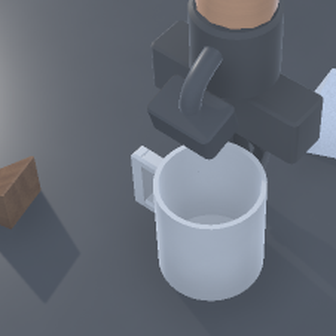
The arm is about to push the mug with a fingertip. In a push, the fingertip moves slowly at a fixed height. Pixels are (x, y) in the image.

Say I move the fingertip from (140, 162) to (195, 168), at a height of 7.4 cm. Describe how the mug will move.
It slides, and turns clockwise by about 20° (seen from above).
